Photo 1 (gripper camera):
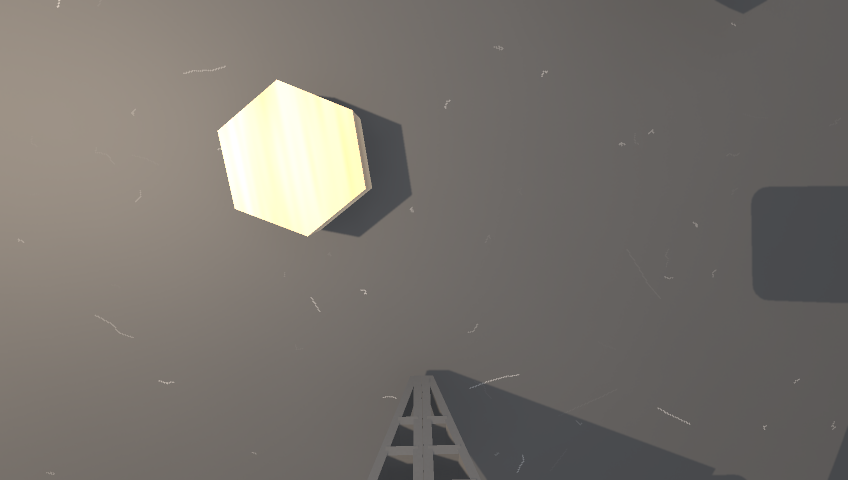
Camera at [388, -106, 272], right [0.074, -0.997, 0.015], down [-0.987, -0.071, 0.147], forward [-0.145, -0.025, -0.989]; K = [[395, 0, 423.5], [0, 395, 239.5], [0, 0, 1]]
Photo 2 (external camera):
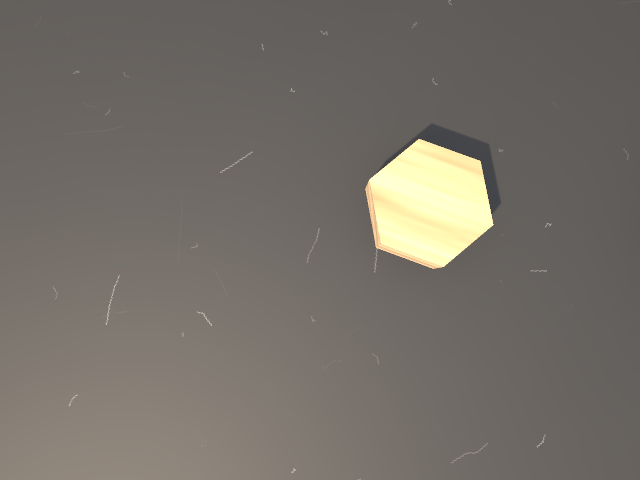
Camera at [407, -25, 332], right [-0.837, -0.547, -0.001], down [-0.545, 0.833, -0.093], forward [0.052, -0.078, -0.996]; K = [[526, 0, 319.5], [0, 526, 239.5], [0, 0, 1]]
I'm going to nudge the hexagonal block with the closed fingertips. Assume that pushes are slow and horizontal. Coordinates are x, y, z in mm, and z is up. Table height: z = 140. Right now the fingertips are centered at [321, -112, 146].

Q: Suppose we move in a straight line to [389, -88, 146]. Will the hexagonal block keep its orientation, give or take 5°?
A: No.

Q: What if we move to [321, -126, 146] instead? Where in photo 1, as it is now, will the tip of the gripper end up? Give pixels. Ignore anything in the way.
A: [462, 384]
